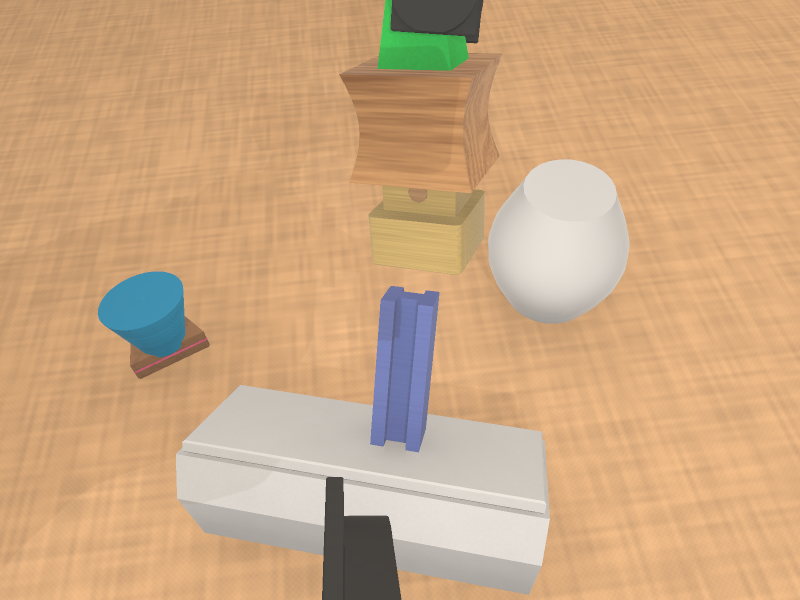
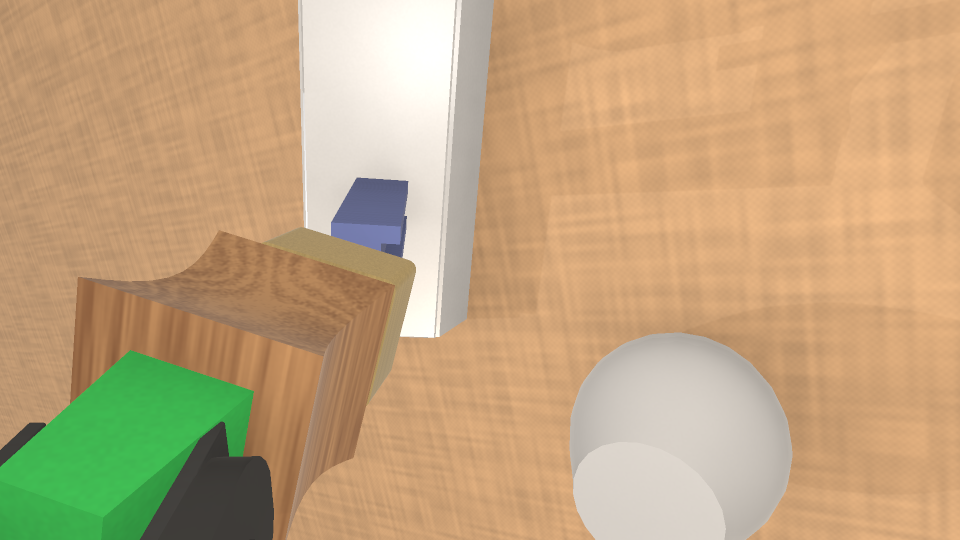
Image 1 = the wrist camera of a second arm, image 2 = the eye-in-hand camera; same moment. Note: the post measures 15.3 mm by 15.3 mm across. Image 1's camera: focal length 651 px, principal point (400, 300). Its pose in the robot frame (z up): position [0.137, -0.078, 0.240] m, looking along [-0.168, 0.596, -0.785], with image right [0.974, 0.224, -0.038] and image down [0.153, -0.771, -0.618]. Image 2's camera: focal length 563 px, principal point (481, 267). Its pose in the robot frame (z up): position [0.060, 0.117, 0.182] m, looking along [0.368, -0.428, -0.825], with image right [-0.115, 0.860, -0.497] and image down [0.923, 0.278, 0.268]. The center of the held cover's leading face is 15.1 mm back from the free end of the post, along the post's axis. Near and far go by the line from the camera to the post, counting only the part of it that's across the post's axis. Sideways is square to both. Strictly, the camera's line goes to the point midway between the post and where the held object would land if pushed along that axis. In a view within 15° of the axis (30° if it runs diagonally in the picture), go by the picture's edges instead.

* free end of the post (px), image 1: (411, 295)
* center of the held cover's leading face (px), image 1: (429, 249)
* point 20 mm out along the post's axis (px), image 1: (416, 229)
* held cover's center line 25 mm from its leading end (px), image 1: (427, 164)
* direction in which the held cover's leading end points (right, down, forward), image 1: [0.05, 0.86, 0.50]
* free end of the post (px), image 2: (365, 256)
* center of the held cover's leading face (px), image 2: (343, 302)
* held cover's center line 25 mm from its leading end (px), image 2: (285, 351)
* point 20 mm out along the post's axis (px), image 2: (354, 292)
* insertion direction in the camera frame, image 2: [-0.08, -0.36, 0.93]
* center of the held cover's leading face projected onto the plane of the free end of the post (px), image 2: (353, 274)
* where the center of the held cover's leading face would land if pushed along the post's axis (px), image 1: (424, 300)
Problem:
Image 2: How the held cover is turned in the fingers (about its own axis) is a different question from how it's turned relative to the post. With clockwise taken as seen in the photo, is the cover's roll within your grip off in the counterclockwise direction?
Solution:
No
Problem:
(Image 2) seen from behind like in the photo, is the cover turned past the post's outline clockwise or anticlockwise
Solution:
clockwise
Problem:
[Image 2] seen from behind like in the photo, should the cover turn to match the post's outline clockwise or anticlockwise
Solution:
anticlockwise
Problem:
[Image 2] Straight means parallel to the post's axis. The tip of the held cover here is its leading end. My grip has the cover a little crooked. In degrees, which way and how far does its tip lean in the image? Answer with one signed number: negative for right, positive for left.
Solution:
-14°
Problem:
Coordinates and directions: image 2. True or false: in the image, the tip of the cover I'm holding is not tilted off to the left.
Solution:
True
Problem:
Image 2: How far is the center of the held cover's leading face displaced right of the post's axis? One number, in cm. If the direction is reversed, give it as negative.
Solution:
-0.14
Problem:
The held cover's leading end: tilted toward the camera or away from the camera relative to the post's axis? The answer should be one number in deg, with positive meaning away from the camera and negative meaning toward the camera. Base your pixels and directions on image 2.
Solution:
1
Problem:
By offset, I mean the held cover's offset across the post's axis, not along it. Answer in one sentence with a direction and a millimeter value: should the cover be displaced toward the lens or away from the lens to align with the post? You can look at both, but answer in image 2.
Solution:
It should be displaced 5.1 mm toward the lens.
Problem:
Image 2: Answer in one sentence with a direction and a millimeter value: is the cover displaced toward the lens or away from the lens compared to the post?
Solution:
It is displaced 5.1 mm away from the lens.
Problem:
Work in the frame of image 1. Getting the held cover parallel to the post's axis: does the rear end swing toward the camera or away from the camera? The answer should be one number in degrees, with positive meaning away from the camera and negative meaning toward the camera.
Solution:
13
